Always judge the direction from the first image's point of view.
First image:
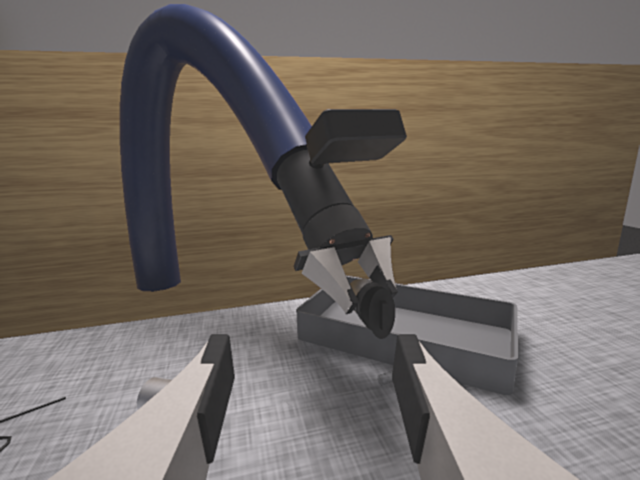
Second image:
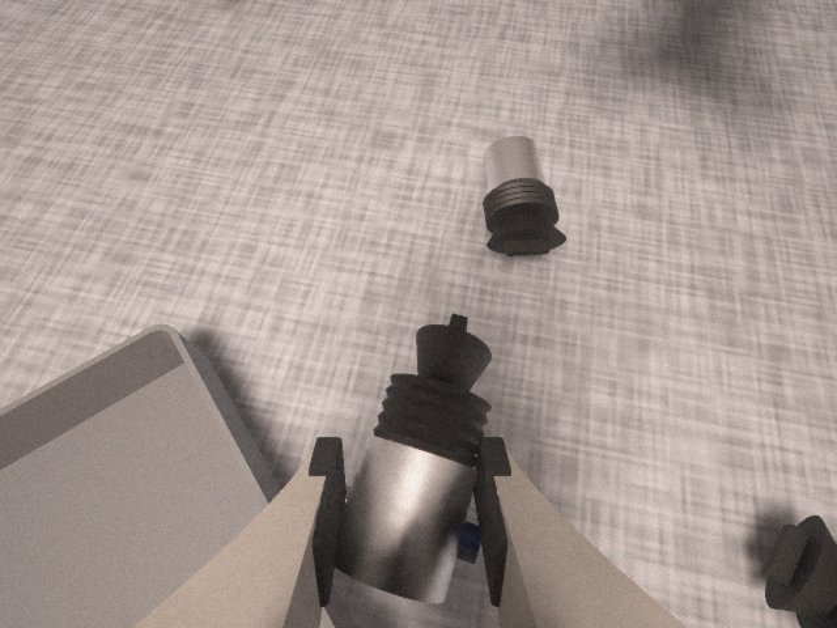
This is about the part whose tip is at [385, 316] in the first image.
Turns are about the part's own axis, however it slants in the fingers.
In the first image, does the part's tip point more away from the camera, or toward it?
Toward
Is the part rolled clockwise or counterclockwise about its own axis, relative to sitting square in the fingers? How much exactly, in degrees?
Clockwise, 5 degrees
